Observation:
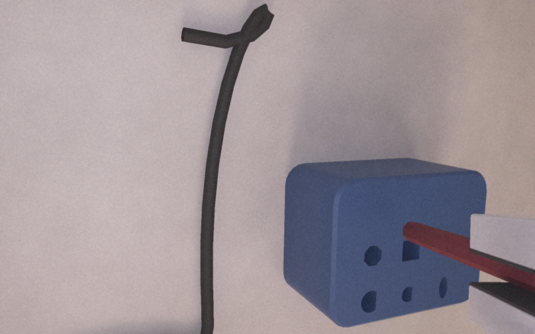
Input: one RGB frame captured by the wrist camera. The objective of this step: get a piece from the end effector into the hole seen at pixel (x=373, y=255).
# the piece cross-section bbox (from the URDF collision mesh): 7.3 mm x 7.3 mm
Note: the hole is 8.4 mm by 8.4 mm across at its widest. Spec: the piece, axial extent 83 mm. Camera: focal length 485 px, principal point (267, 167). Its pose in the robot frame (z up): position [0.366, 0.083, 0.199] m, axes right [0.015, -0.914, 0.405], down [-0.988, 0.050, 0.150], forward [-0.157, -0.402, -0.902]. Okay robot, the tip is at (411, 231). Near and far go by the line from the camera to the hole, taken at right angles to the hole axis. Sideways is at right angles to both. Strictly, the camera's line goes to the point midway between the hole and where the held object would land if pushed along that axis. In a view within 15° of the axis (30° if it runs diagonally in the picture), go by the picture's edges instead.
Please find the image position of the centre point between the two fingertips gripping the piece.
(506, 267)

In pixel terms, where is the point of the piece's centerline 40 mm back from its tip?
(459, 248)

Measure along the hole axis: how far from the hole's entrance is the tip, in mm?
10.3 mm

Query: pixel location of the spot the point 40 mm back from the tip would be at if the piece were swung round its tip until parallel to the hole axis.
(496, 264)

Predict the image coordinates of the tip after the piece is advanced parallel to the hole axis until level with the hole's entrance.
(394, 224)

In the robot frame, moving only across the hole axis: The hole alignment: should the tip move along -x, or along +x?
-x

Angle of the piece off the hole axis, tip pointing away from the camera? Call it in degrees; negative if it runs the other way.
22

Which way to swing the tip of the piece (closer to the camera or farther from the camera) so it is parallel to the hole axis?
closer

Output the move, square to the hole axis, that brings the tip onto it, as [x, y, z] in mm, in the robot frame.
[-12.2, 10.1, 0.0]

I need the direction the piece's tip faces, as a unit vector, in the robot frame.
[-0.16, -0.33, -0.93]

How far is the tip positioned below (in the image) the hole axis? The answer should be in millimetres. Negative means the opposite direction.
-15.4

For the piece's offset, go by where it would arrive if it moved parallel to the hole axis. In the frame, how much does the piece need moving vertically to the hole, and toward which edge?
15.4 mm, toward the bottom edge

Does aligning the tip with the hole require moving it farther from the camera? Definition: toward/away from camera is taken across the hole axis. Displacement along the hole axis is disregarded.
no

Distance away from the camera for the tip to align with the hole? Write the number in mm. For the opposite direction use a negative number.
-3.7

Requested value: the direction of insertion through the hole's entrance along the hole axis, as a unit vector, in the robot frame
[0.00, 0.00, -1.00]
